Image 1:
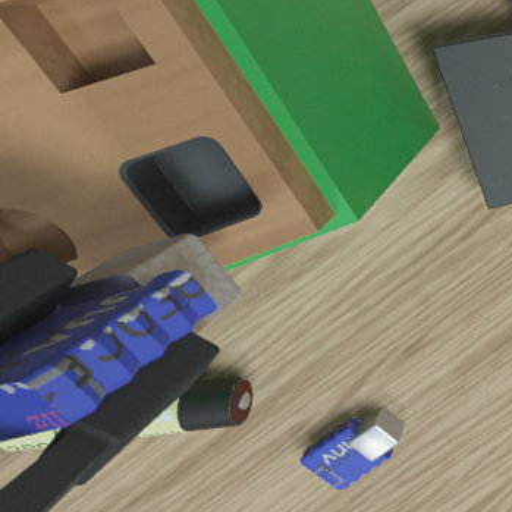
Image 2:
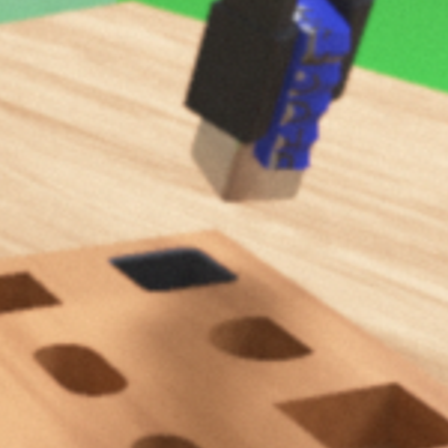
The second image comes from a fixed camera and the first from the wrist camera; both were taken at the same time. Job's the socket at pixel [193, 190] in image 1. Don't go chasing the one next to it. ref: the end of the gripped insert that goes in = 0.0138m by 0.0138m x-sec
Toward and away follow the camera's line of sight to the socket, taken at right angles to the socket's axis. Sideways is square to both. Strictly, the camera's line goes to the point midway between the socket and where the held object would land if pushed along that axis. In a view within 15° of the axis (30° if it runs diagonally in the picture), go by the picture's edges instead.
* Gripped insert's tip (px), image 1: (186, 272)
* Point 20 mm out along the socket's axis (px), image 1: (124, 226)
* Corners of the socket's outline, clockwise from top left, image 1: (117, 167), (210, 136), (263, 210), (176, 241)
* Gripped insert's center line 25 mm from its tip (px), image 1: (39, 375)
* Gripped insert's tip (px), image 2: (242, 177)
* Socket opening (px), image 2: (172, 268)
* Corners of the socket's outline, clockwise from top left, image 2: (106, 258), (193, 246), (240, 279), (149, 293)
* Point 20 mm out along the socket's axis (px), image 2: (177, 149)
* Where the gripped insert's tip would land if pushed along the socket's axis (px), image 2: (237, 261)
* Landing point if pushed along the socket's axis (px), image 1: (227, 242)
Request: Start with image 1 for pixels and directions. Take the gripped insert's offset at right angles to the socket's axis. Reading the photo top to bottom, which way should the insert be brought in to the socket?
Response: Toward the top
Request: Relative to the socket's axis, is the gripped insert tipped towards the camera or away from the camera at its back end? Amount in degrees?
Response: Away, 18°
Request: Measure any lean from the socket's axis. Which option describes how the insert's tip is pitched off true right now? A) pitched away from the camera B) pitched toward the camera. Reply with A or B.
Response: B
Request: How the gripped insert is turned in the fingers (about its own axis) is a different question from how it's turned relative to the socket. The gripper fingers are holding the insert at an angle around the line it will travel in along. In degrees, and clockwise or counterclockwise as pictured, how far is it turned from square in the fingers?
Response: 28 degrees, clockwise
